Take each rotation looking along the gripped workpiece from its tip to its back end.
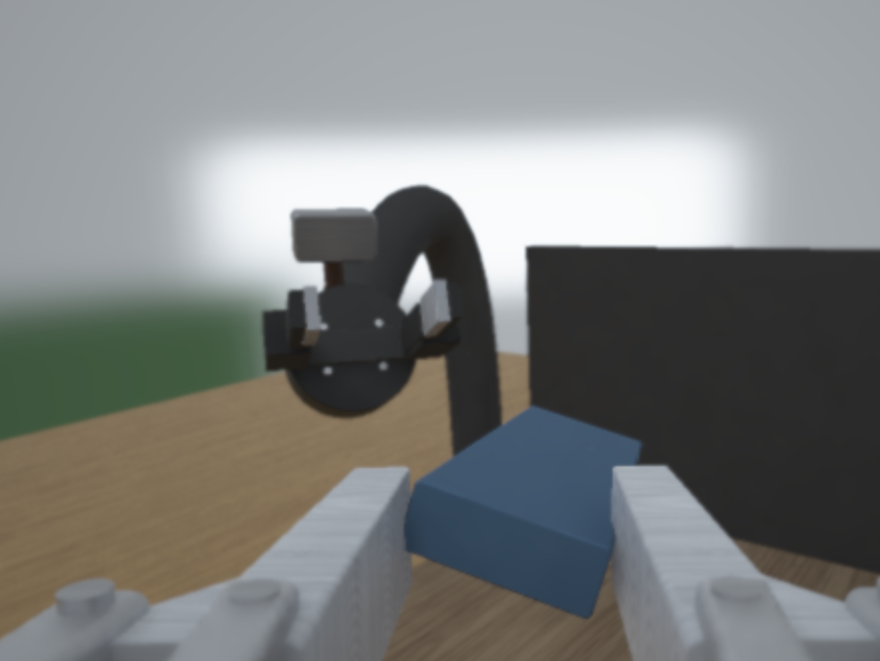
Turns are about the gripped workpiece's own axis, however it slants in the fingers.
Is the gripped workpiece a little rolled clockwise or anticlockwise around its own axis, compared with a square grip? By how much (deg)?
anticlockwise, 17°

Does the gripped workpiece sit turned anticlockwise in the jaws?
yes
